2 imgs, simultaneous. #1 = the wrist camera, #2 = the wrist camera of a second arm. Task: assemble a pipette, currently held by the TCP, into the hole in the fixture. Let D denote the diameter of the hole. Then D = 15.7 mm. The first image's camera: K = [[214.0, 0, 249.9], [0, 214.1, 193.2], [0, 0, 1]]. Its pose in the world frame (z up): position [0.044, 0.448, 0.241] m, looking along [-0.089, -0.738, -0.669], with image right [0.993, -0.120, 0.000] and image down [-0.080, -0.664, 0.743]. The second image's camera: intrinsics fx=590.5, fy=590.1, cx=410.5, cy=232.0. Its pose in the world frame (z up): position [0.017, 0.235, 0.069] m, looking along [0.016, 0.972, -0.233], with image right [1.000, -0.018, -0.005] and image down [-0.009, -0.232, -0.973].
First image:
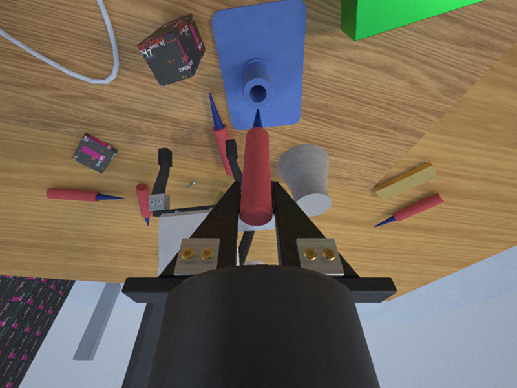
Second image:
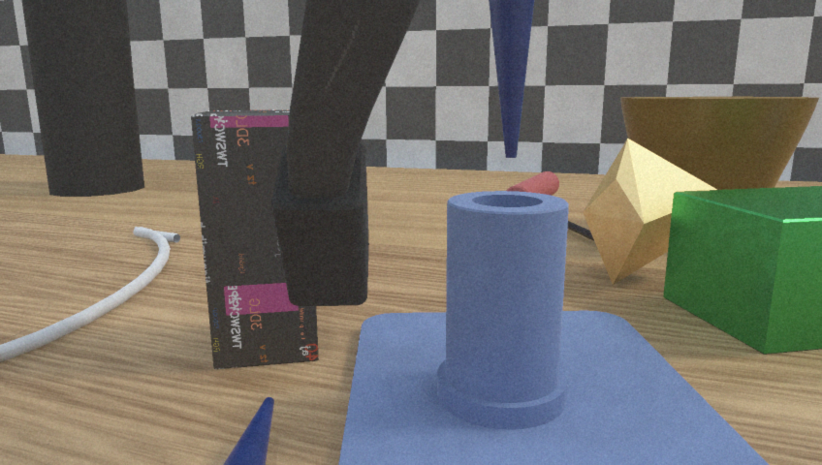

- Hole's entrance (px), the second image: (507, 200)
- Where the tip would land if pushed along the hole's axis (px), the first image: (257, 104)
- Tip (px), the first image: (257, 109)
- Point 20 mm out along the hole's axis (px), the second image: (510, 109)
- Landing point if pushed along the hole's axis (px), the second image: (509, 208)
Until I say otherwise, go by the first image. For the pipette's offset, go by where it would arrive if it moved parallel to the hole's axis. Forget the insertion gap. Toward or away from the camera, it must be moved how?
Toward the camera
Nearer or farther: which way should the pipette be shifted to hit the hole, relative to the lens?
Nearer
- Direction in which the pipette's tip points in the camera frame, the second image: [0.04, 0.97, 0.25]
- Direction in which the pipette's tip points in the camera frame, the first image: [0.03, -0.76, 0.65]
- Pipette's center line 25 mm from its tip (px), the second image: (511, 27)
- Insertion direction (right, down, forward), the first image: [0.00, -0.74, 0.67]
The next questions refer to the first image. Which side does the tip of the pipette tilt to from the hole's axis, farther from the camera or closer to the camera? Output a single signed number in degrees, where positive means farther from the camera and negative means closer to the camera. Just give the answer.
-1
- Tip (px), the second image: (511, 157)
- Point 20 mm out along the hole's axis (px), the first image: (258, 104)
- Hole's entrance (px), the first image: (257, 93)
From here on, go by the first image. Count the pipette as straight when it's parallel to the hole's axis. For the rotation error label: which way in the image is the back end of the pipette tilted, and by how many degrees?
Left, 2°
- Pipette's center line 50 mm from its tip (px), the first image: (257, 143)
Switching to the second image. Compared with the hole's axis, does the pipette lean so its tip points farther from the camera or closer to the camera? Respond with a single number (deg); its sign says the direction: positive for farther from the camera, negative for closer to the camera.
2
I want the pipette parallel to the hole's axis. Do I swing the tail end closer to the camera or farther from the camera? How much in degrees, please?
Farther, 2 degrees
